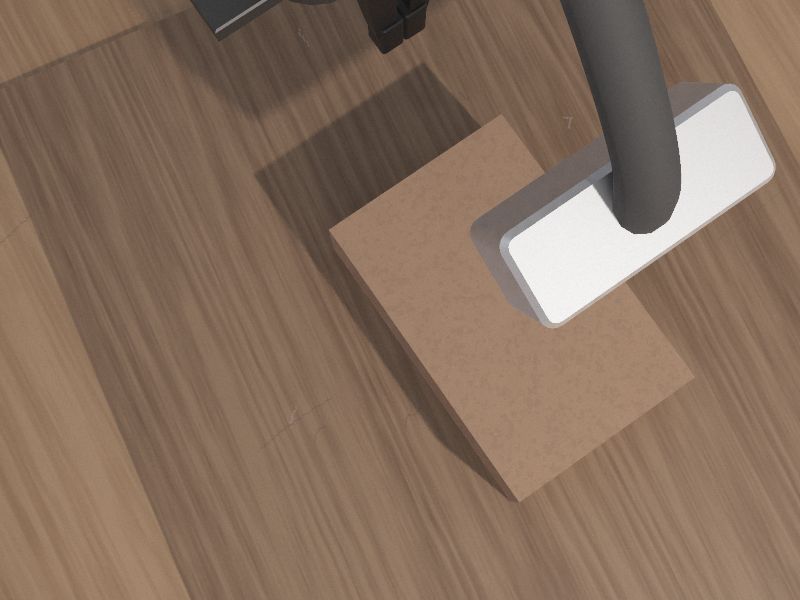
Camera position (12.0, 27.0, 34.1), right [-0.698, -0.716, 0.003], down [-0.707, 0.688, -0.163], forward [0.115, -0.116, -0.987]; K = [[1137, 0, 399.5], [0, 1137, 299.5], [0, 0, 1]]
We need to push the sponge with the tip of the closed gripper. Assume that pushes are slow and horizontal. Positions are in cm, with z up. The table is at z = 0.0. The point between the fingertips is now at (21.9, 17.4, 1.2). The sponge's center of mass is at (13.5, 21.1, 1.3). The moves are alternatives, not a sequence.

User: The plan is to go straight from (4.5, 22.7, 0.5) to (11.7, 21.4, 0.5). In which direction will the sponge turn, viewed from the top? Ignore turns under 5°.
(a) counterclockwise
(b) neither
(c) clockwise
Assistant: b

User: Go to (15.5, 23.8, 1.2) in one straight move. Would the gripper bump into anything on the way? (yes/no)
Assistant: yes

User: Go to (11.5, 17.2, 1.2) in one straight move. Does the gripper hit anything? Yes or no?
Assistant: Yes

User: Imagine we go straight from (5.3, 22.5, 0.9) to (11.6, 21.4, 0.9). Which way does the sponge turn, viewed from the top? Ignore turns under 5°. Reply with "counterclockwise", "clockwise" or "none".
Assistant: none

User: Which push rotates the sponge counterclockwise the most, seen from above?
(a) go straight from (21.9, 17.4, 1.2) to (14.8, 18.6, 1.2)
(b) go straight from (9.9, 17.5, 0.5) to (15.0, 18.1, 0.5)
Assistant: (b)

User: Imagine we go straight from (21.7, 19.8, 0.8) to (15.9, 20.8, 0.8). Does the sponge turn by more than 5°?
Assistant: No.

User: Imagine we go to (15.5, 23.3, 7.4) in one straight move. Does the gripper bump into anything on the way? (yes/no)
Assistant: no

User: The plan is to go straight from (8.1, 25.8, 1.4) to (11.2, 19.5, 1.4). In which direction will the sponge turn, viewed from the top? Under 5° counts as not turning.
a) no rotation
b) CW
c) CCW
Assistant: c

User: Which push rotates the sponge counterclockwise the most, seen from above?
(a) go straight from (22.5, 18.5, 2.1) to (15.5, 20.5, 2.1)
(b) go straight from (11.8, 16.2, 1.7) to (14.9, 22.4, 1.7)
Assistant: (b)

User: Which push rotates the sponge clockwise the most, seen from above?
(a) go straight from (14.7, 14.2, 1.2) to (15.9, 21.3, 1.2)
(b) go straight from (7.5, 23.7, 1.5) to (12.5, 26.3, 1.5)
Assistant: (b)

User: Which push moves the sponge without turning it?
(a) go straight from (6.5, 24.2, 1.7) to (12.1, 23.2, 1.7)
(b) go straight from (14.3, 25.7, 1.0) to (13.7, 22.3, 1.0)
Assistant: (b)

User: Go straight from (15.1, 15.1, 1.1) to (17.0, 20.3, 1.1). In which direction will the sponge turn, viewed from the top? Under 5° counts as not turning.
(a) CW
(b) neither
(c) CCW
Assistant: c
